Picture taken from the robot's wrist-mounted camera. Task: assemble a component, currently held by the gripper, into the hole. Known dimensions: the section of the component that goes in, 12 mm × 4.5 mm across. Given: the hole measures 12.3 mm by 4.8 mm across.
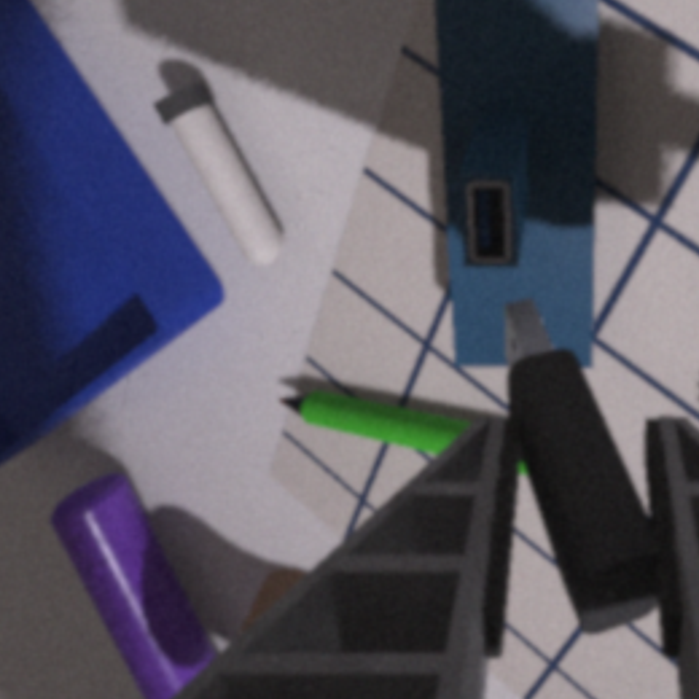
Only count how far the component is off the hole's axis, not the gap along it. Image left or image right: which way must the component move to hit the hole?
Image left
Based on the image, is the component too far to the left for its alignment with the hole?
No
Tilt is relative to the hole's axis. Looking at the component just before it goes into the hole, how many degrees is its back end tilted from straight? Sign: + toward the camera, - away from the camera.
-7°
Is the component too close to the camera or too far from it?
Too far
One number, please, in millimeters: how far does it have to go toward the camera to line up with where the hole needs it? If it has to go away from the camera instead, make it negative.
+16.1 mm
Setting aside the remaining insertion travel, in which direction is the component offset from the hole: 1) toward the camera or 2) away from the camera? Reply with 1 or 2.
2
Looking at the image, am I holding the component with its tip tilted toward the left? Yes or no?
Yes
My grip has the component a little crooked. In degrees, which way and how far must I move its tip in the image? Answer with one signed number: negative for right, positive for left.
-21°
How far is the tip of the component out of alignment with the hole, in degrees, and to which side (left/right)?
21 degrees, left
